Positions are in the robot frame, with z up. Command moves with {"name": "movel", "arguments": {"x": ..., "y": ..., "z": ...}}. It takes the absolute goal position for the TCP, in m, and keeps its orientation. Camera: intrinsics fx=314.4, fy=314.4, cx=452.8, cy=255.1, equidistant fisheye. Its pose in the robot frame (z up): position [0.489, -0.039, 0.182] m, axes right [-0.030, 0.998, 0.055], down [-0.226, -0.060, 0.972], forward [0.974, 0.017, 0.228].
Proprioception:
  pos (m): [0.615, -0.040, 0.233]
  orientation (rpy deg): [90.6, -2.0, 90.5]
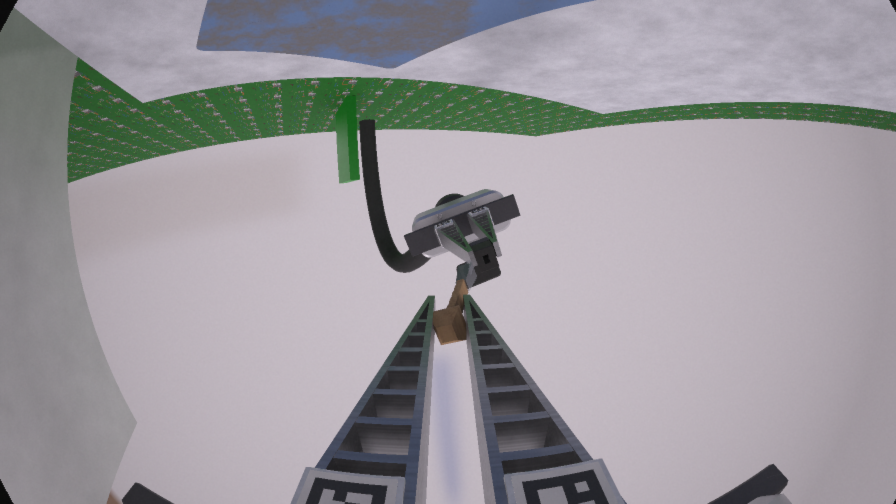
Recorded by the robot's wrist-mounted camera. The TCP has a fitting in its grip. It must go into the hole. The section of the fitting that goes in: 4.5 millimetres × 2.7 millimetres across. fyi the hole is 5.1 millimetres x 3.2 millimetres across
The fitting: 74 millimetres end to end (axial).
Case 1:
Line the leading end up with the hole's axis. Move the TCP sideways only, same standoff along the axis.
{"name": "movel", "arguments": {"x": 0.615, "y": -0.030, "z": 0.231}}
